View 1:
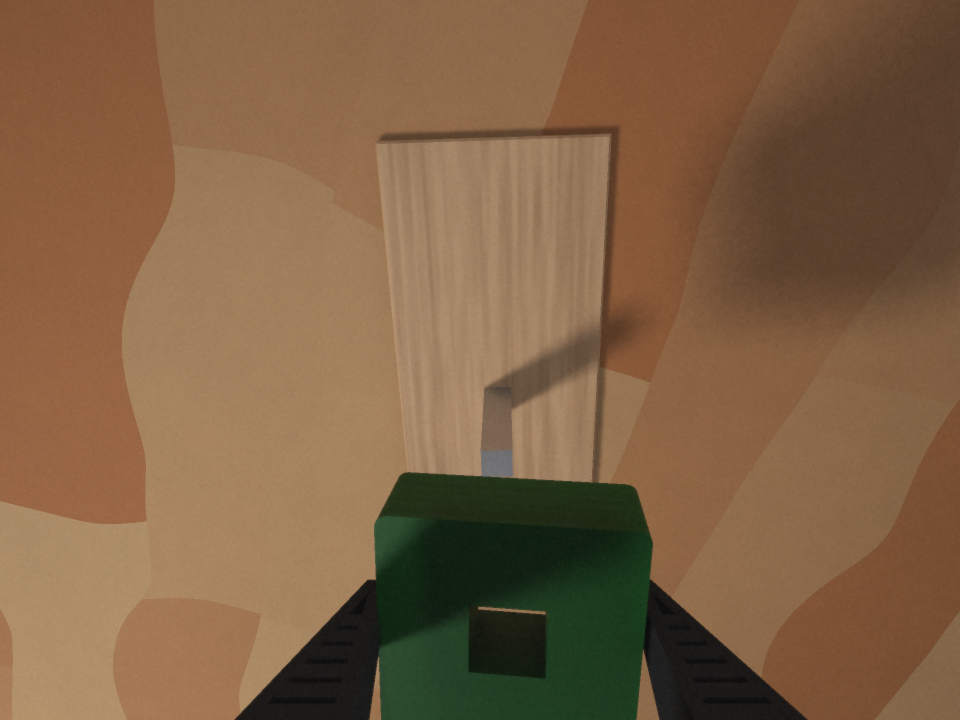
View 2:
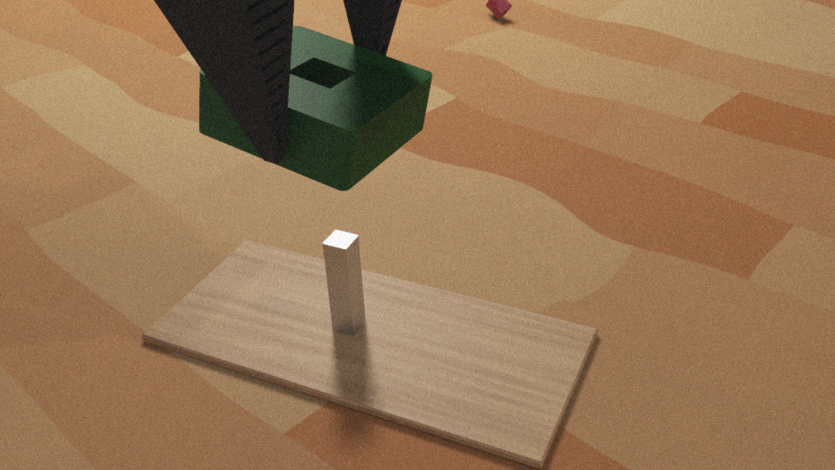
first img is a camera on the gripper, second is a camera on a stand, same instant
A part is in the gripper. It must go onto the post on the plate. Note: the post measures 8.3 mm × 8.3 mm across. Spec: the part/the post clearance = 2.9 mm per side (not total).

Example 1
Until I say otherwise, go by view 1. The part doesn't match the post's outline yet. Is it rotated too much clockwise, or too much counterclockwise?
It's rotated too much clockwise.

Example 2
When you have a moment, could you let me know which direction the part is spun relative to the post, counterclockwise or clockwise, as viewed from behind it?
Clockwise

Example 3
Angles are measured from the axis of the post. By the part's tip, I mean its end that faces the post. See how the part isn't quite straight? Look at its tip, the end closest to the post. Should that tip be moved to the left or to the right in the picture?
Left

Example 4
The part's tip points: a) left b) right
b

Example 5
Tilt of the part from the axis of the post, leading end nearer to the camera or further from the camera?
Further

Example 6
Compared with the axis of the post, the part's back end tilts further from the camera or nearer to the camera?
Nearer

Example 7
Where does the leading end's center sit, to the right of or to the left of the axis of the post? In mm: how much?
Right, 4 mm

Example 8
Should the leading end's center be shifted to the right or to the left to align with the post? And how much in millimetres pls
Left, 4 mm

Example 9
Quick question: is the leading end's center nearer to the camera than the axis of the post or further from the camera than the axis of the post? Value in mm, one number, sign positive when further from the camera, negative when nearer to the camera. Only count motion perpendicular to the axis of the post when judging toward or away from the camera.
2

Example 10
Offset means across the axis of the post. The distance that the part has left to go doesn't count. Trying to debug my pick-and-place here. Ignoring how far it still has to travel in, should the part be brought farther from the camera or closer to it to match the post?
Closer
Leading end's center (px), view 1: (512,582)
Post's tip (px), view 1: (496,463)
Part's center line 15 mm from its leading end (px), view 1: (508,632)
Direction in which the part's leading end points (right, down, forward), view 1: [0.10, -0.26, 0.96]
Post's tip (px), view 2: (340,239)
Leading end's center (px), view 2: (316,129)
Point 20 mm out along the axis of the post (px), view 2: (335,184)
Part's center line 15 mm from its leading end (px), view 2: (320,81)
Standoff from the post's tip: 40 mm
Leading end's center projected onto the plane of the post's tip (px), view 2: (328,243)
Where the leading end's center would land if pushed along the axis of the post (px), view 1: (510,470)
